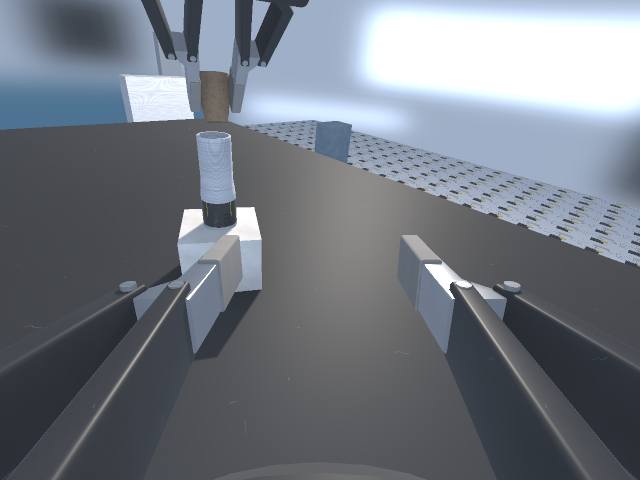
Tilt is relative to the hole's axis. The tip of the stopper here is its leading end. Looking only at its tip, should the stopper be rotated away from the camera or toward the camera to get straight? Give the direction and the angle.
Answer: Away from the camera, 13°
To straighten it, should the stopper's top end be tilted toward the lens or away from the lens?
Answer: Toward the lens, 13 degrees.
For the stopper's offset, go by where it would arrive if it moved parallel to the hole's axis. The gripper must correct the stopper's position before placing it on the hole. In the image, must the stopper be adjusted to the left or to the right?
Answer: To the left
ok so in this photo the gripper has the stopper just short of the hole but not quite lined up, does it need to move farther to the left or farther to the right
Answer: farther to the left
